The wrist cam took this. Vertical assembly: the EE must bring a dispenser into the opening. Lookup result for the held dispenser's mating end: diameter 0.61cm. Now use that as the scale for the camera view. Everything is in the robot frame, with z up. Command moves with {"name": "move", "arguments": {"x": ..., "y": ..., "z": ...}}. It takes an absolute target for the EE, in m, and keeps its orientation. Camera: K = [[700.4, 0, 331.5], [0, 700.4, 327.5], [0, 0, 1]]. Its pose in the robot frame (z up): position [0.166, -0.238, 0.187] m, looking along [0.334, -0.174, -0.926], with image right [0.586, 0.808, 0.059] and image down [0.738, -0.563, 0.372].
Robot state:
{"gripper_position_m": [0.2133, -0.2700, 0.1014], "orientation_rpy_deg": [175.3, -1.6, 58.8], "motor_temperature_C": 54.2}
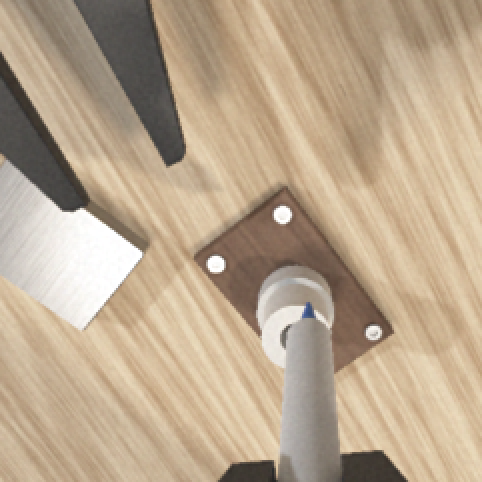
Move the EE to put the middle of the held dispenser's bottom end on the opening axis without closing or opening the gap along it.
{"name": "move", "arguments": {"x": 0.2293, "y": -0.2852, "z": 0.1014}}
